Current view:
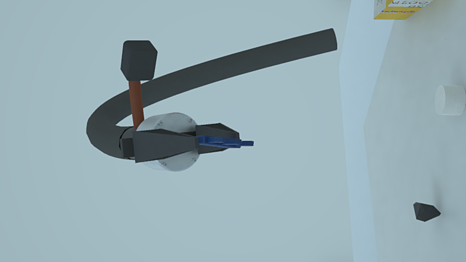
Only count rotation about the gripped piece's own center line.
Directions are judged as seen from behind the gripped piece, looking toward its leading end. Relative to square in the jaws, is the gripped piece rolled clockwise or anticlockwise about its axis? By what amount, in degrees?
12° anticlockwise
